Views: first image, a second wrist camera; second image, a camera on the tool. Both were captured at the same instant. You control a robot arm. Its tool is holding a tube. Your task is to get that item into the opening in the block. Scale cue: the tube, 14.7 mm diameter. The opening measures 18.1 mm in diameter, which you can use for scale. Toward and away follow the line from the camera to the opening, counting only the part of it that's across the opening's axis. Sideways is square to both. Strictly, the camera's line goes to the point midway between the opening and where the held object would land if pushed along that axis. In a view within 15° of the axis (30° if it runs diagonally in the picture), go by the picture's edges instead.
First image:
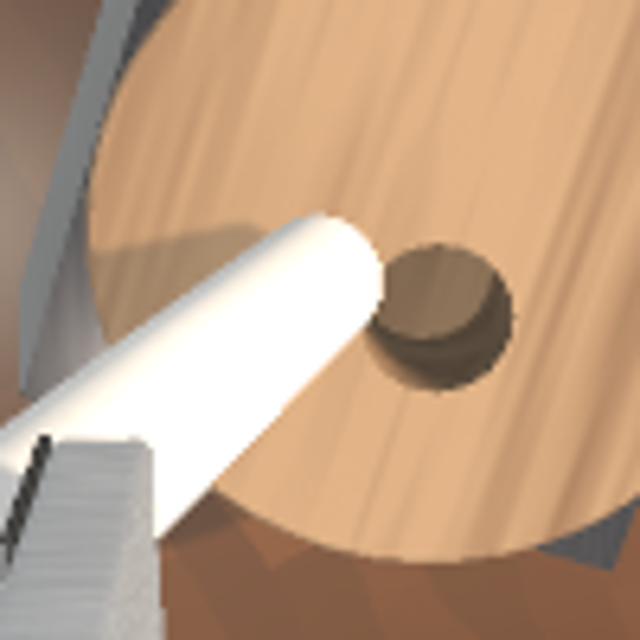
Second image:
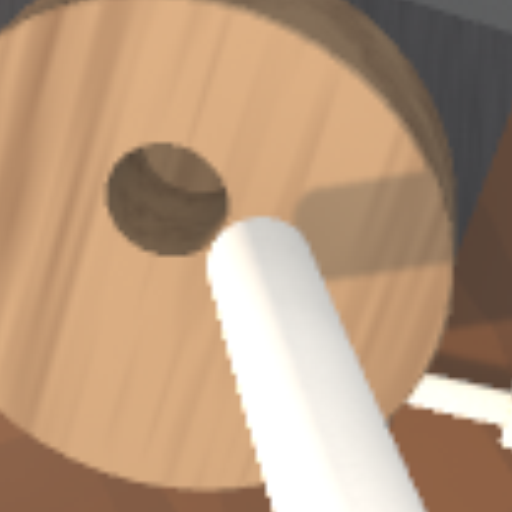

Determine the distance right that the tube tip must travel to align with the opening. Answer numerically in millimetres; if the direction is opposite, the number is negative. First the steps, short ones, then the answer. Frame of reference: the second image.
Tip at [259, 263], opening at [166, 200]
Gap along the axis ≈ 6.1 mm
Pushed straight in, it lands at [265, 245]
Its miss has a component of 108.2 px right
Scale that way ≈ 7.0 px/mm
Offset = 108.2 / 7.0 = 15.5 mm
=> -15.5

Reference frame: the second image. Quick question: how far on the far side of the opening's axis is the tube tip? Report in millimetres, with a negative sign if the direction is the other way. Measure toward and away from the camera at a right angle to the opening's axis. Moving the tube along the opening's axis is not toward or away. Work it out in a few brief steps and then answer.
The second image: tip at [259, 263], opening at [166, 200]
The first image: tip at [318, 278], opening at [437, 319]
Let g be the gap along the axis, d the offset away from the second image's camera, and s the offset to the right in the second image
s ≈ 15.5 mm
In the second image it looks 2.3 mm out along the axis: 0.44 g + 0.9 d - 0.07 s = 2.3
In the first image it looks -8.4 mm out along the axis: 0.26 g - 0.75 d - 0.61 s = -8.4
Solving: g = 6.2 mm, d = 0.7 mm
=> 0.7

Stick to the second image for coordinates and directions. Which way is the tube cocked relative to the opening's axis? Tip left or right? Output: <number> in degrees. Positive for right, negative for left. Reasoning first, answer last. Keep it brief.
Tip at [259, 263]
50 mm back along its center line: [326, 453]
If it were straight, that would be at [199, 452]
The difference has a component of 117.6 px right
At about 9.19 px/mm, that's 117.6 / 9.19 = 12.8 mm
Its rear end leans asin(12.8 / 50) = 15° that way, so its tip points left
=> -15
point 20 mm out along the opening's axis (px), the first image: [452, 365]
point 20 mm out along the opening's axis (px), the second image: [137, 258]
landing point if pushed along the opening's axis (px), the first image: [317, 266]

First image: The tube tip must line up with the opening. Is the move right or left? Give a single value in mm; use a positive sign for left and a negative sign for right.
-14.0

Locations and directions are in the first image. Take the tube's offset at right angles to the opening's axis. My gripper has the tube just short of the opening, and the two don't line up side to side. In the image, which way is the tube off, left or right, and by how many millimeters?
Left, 14.0 mm
